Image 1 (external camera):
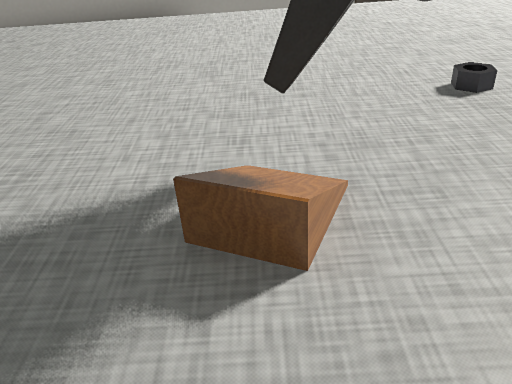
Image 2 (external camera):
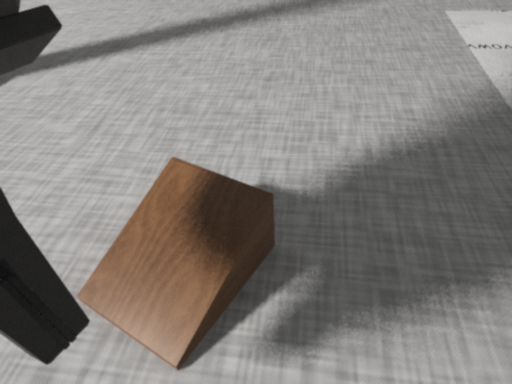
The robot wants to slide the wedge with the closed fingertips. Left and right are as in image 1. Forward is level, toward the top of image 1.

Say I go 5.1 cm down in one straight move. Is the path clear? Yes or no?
No
